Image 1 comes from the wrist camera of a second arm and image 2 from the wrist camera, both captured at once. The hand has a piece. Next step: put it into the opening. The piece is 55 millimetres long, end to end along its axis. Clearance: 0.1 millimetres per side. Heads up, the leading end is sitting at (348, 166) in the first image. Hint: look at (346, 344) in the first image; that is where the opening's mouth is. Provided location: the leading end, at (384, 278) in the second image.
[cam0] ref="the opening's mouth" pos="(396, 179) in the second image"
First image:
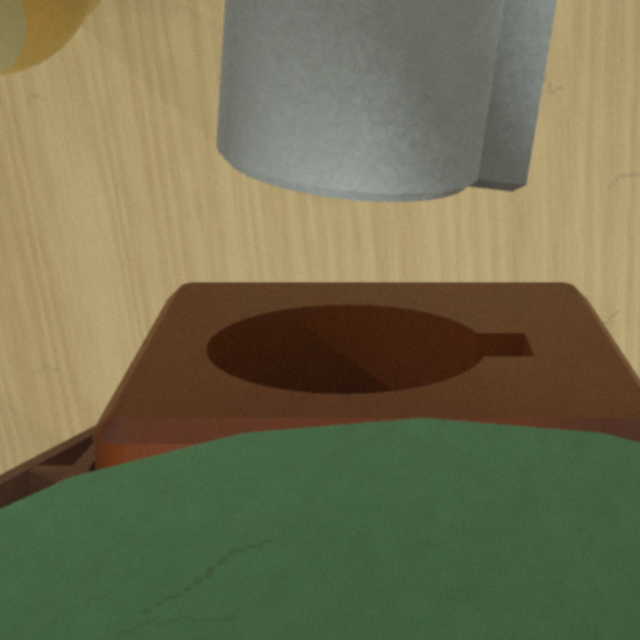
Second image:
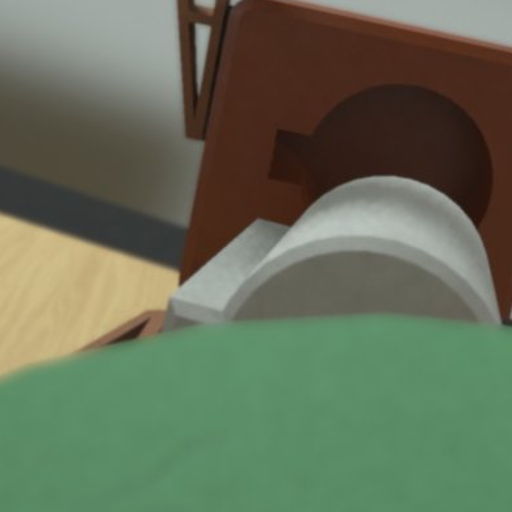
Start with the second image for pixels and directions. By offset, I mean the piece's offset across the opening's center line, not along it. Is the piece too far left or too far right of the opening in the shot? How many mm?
Left, 2.4 mm
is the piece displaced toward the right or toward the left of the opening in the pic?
toward the left
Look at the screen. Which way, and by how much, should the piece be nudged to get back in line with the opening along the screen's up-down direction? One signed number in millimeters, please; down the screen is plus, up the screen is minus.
-10.5 mm
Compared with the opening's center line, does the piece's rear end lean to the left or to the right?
Left
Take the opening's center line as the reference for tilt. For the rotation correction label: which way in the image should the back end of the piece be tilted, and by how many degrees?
Right, 5.2°
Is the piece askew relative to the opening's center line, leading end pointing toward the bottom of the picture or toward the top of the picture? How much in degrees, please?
5.3 deg down
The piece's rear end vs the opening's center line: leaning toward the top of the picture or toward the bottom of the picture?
Up
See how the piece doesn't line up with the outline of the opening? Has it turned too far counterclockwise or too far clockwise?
clockwise
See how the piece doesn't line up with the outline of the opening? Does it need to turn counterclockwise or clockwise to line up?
counterclockwise
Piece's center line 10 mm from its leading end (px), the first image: (358, 74)
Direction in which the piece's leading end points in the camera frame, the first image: [-0.11, 0.92, 0.37]
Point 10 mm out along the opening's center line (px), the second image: (400, 193)
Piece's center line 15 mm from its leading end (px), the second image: (379, 300)
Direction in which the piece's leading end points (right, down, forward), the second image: [0.08, -0.12, 0.99]
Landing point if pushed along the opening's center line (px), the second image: (380, 247)
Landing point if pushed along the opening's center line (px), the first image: (348, 313)
